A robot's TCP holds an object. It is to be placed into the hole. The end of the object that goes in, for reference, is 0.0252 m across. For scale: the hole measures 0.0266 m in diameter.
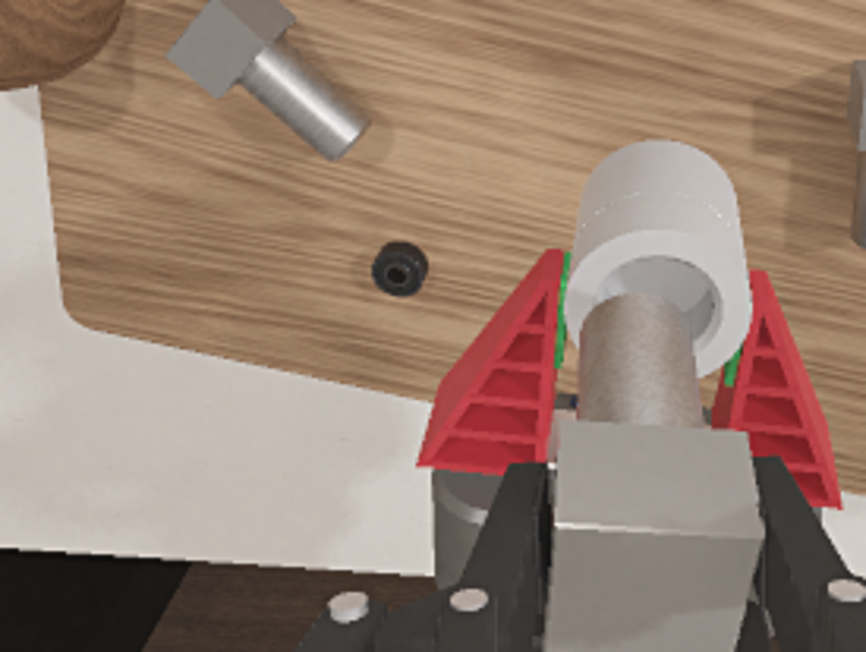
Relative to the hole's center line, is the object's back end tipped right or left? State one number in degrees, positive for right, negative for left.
+3

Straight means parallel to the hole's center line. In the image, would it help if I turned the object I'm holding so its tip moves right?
Yes

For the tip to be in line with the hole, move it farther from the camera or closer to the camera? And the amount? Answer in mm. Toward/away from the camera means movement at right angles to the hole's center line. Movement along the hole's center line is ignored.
Farther, 1.2 mm

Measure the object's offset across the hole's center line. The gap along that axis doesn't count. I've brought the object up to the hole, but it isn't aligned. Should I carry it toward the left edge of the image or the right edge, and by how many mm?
The right edge, 5.0 mm

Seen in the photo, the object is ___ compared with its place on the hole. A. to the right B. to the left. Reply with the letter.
B

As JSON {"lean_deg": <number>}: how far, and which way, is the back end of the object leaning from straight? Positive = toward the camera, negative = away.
{"lean_deg": -2}

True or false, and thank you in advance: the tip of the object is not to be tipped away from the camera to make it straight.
False
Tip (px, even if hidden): (635, 333)
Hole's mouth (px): (657, 311)
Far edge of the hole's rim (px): (656, 357)
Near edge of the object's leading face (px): (636, 294)
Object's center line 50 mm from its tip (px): (643, 500)
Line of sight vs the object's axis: 37°
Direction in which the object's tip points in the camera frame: [-0.01, -0.56, 0.83]
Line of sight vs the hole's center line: 34°
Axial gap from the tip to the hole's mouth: 10.8 mm
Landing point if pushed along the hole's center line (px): (636, 307)
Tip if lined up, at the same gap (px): (657, 338)
